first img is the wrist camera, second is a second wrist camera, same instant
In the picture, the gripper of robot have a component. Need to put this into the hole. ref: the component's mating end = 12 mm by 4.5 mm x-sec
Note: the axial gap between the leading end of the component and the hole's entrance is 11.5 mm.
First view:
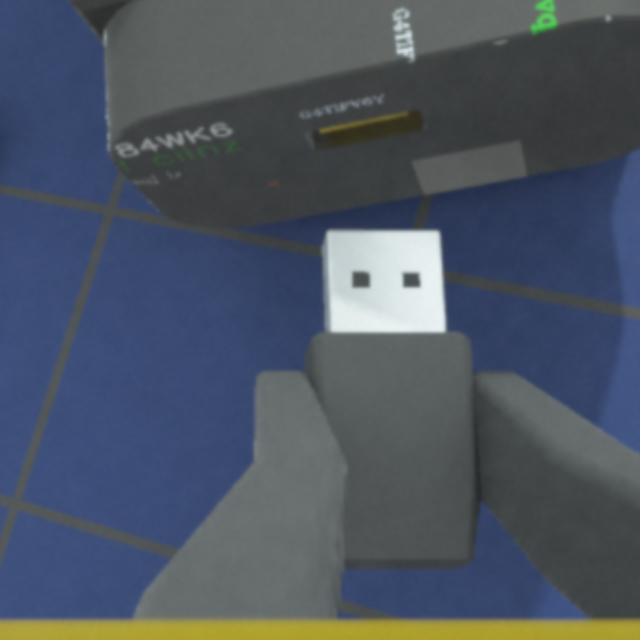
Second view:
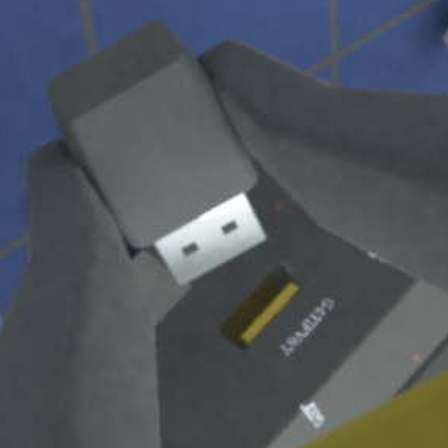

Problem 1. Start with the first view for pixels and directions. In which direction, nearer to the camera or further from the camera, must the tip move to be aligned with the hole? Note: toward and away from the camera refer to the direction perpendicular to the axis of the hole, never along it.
nearer
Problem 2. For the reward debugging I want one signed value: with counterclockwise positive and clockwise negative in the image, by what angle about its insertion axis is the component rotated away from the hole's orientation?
-20°
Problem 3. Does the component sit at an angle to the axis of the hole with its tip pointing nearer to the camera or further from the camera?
further
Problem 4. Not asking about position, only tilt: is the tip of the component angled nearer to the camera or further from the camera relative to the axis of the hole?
further
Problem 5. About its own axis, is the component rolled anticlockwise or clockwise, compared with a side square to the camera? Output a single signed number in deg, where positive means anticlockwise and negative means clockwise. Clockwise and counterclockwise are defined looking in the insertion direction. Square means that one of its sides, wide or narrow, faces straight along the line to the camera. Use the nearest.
-11
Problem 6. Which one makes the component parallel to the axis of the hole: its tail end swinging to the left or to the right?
right
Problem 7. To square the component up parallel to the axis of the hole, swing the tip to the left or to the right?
left
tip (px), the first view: (380,237)
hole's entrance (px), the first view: (365,131)
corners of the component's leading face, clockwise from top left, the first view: (327,229), (440,229), (431,245), (322,245)
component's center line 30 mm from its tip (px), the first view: (393,512)
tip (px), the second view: (216,250)
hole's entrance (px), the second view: (262,305)
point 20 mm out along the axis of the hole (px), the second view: (205,222)
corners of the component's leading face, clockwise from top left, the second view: (166,261), (251,214), (267,239), (180,287)
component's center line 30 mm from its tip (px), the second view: (130,100)
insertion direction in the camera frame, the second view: [0.50, 0.60, 0.62]
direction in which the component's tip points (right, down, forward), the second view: [0.45, 0.62, 0.64]
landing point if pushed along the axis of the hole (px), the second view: (248,295)
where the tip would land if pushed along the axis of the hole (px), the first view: (370,140)
